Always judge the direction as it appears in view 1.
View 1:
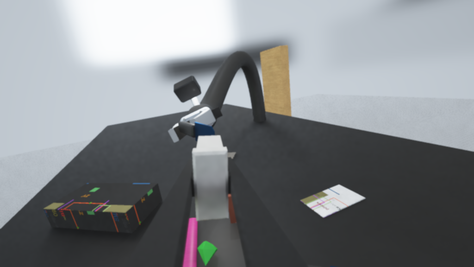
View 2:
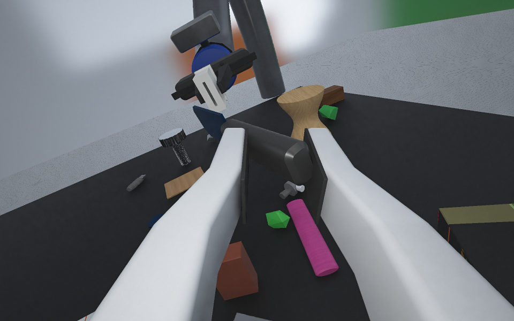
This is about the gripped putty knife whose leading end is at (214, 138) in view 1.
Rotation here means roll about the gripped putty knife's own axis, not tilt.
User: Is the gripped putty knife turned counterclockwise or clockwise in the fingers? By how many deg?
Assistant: 28° clockwise
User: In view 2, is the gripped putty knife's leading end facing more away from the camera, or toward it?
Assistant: away
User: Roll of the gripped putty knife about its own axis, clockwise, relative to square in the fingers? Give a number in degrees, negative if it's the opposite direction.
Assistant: 28
